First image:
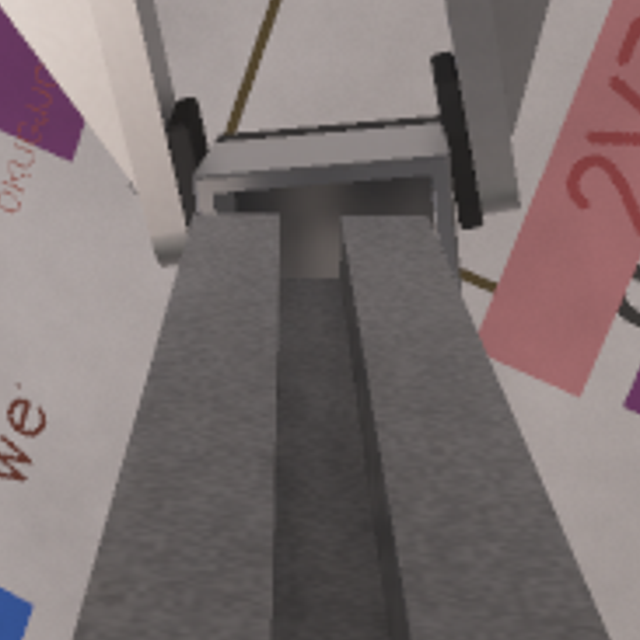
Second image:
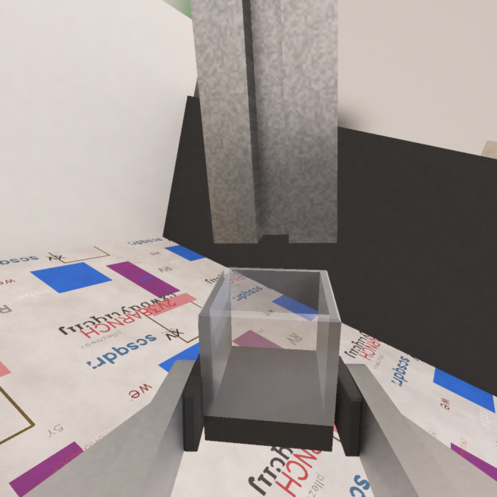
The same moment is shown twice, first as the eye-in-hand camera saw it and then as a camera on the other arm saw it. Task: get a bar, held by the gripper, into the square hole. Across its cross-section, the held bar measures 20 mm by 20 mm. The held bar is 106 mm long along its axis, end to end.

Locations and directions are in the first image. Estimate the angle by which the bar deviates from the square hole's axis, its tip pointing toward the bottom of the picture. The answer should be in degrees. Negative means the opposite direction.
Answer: 0.4
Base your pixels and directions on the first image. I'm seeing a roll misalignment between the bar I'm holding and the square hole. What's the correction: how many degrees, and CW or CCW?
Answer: 6.1° CCW
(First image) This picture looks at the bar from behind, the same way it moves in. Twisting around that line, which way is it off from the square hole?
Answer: Clockwise.
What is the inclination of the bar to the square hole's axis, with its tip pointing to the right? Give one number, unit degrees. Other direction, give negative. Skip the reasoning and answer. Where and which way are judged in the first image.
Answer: -3.1
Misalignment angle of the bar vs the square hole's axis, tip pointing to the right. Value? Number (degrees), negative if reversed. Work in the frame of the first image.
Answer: -3.1
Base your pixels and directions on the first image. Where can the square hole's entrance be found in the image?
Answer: (332, 291)
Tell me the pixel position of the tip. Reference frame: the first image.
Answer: (308, 328)
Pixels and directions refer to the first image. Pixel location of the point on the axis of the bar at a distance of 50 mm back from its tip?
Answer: (320, 543)
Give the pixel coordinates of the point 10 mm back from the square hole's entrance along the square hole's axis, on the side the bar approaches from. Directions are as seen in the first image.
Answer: (329, 317)
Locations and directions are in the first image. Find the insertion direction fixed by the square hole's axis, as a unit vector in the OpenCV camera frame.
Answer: [0.10, -0.14, 0.98]
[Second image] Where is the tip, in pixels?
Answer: (281, 228)
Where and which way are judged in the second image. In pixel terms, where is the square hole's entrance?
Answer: (271, 288)
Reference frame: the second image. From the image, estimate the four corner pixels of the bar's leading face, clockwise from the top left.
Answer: (213, 243), (242, 218), (335, 216), (336, 242)
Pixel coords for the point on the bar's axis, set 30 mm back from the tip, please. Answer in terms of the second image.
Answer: (273, 50)
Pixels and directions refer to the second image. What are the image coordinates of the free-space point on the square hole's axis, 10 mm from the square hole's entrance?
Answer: (272, 239)
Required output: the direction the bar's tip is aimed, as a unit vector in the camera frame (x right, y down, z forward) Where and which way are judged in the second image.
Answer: [0.07, 0.96, 0.28]
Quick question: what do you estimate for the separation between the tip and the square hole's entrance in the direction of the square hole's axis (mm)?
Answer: 12.1 mm
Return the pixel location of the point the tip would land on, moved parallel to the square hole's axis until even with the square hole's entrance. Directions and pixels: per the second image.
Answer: (280, 288)
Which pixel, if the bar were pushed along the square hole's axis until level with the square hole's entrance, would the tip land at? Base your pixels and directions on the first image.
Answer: (314, 295)
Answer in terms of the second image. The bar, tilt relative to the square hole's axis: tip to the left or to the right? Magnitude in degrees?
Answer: Right, 3.2°
